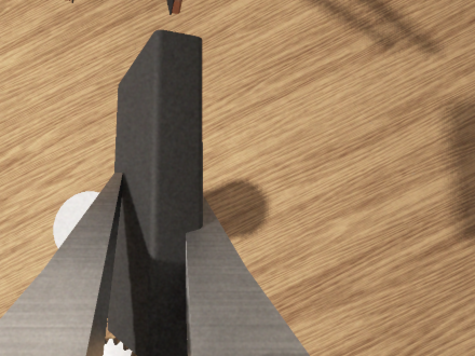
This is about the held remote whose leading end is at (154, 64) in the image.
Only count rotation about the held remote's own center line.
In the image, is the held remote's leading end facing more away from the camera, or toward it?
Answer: Away

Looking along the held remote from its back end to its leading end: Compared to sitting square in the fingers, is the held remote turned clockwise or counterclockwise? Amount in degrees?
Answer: 20° clockwise
